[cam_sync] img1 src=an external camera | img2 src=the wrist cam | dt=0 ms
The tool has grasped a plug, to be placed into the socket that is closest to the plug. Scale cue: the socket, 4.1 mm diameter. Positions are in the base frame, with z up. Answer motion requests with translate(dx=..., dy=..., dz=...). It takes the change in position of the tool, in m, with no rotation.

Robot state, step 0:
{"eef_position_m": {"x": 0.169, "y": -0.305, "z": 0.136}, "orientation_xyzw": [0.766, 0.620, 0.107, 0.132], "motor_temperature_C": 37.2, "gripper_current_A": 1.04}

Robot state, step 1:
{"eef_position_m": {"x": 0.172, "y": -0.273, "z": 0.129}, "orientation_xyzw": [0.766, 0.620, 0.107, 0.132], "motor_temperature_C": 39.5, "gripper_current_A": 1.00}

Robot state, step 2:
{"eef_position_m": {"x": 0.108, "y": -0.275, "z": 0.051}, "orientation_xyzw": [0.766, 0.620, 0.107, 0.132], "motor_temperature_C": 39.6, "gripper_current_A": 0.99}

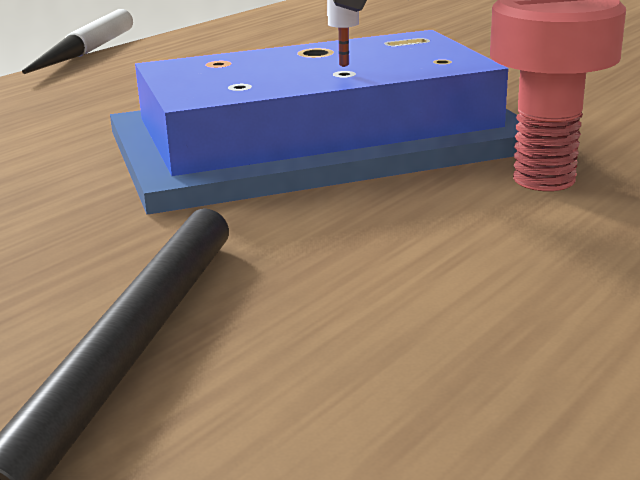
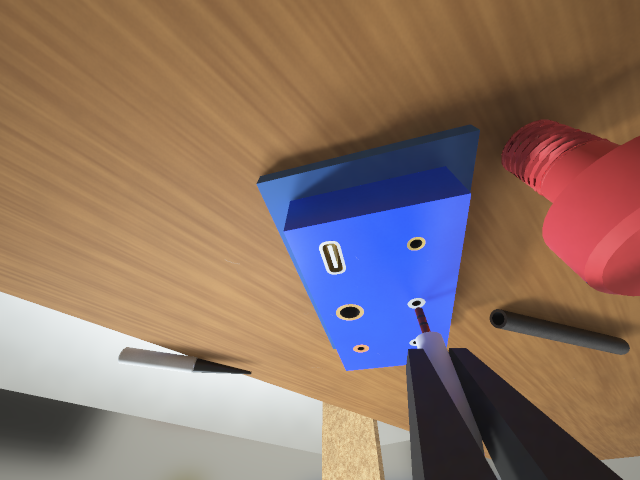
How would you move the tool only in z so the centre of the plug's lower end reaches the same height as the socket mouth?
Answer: translate(dx=0.000, dy=0.000, dz=-0.003)
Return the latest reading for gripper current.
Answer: 0.99 A
